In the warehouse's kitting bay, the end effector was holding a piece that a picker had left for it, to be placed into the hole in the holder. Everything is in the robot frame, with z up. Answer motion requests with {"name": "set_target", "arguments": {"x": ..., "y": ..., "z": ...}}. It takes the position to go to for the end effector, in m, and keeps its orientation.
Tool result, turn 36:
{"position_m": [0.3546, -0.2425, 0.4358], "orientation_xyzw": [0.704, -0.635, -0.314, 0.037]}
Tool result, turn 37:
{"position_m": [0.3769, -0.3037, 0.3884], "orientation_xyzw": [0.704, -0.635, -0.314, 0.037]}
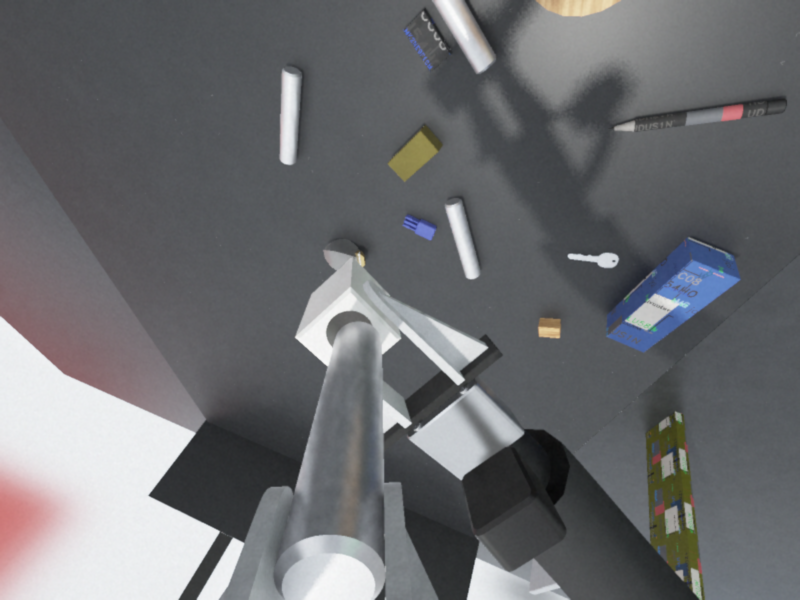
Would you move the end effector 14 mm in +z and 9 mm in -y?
{"name": "set_target", "arguments": {"x": 0.3769, "y": -0.3127, "z": 0.4024}}
